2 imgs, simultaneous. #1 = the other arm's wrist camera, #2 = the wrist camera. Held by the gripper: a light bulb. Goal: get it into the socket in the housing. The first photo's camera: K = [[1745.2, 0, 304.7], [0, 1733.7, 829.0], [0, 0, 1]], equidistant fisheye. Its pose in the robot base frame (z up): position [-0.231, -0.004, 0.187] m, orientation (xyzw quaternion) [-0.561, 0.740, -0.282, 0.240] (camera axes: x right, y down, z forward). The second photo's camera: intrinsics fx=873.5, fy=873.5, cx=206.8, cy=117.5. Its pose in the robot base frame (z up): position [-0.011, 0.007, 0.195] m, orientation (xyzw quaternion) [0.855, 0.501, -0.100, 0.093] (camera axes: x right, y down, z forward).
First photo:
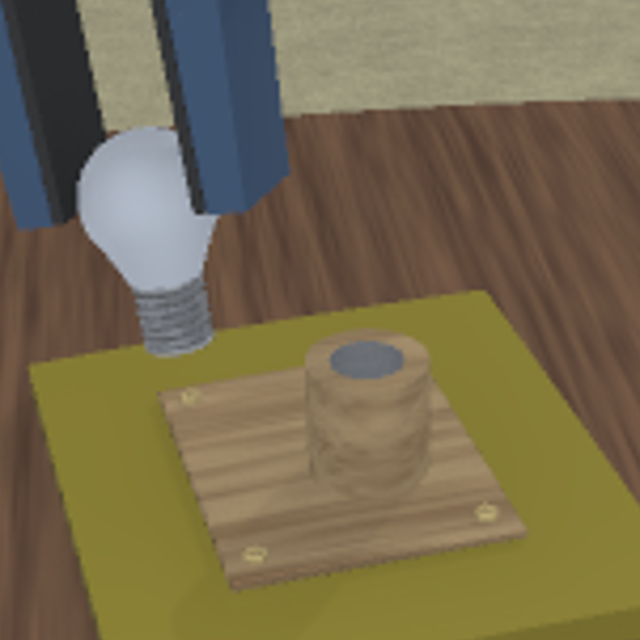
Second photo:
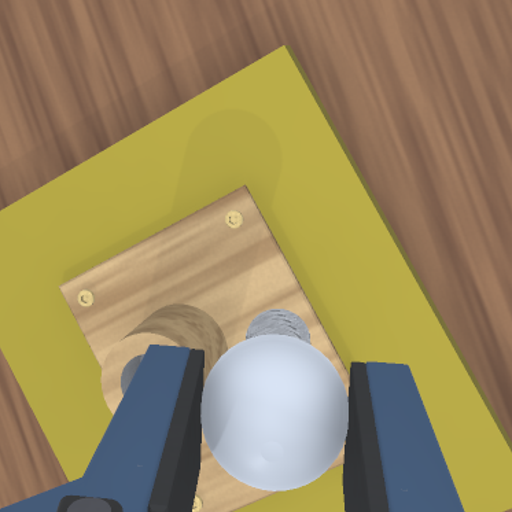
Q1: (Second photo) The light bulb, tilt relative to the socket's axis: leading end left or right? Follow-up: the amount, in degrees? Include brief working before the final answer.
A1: Leading end at (278,337)
30 mm back along its center line: (273,424)
If it were straight, that would be at (240,397)
The difference has a component of 32.0 px right
At about 6.59 px/mm, that's 32.0 / 6.59 = 4.9 mm
Its tail end leans asin(4.9 / 30) = 9° that way, so its leading end points left
So: 9 degrees left

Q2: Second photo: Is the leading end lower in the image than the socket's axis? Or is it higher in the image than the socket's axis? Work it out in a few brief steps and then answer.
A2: Leading end at (278,337), socket at (150,385)
Gap along the axis ≈ 8.9 mm
Pushed straight in, it lands at (286,323)
Its miss has a component of 73.9 px up in the image
Scale that way ≈ 4.97 px/mm
Offset = 73.9 / 4.97 = 14.9 mm
So: Higher

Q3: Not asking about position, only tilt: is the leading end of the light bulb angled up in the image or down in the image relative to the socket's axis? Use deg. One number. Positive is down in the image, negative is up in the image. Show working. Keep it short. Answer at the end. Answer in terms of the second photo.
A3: Leading end at (278,337)
30 mm back along its center line: (273,424)
If it were straight, that would be at (240,397)
The difference has a component of 24.8 px down in the image
At about 6.54 px/mm, that's 24.8 / 6.54 = 3.8 mm
Its tail end leans asin(3.8 / 30) = 7° that way, so its leading end points up in the image
So: -7
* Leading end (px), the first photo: (180,343)
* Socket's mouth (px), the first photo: (366,359)
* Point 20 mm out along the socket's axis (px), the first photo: (364,257)
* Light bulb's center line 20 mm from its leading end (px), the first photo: (156,231)
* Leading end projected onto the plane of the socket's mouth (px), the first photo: (184,388)

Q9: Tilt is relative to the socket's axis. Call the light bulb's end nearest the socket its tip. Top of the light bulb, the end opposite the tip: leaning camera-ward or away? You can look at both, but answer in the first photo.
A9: Away
